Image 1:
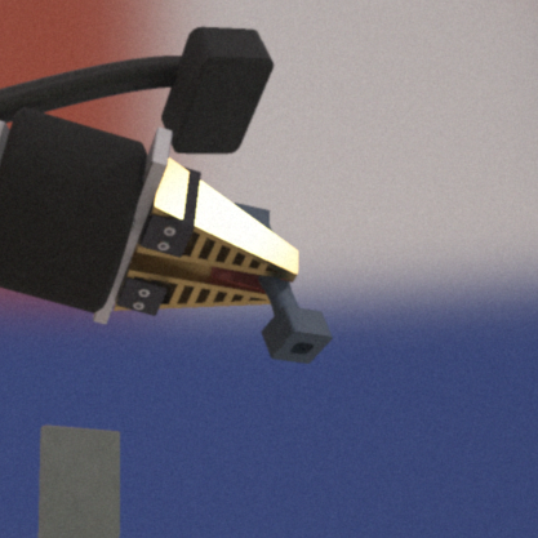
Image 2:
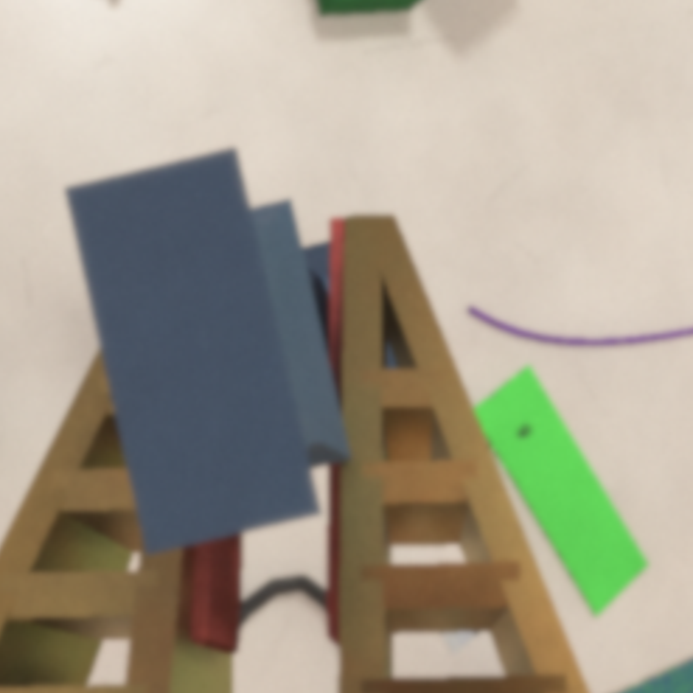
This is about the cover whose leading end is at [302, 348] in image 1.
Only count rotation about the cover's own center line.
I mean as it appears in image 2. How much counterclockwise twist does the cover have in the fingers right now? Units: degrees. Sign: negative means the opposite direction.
12

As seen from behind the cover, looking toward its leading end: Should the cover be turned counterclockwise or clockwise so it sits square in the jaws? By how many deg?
12 degrees clockwise

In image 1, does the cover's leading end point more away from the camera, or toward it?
Toward
